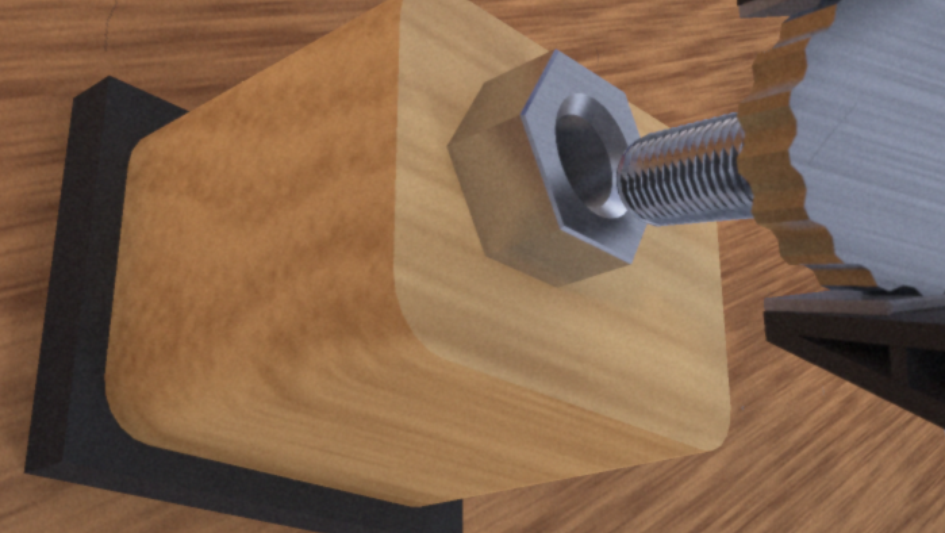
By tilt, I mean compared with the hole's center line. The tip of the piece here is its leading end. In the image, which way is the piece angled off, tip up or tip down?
Tip up
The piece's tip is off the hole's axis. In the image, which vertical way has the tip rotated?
Up
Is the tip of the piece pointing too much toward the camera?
No
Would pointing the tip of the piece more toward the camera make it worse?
No
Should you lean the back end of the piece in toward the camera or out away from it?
away
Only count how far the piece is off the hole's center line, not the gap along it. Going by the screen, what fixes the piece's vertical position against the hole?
Bring it higher
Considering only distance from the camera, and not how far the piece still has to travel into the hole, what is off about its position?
It is too far from the camera
